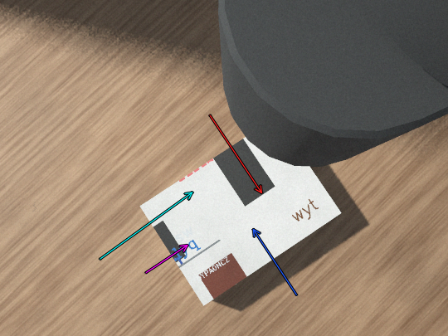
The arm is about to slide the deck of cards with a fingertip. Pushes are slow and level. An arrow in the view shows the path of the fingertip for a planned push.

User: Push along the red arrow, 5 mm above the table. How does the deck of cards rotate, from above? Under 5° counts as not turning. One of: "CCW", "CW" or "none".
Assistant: CW
